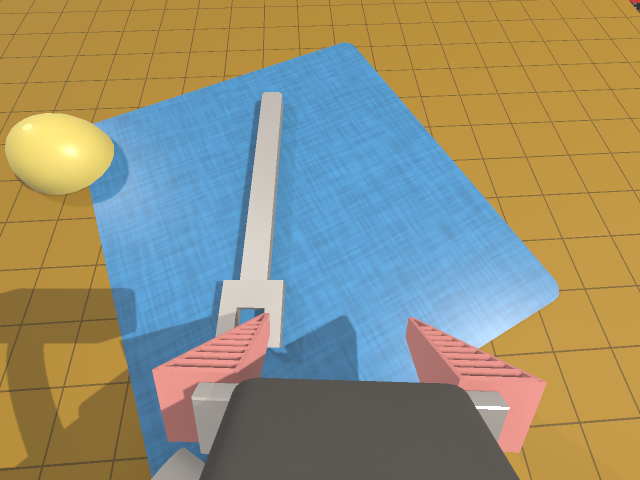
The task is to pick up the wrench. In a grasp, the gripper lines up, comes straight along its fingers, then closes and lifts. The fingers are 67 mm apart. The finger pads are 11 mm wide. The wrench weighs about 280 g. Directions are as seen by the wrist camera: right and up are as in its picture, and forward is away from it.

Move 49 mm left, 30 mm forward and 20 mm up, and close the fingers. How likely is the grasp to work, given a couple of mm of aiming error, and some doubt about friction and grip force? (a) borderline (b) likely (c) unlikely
a
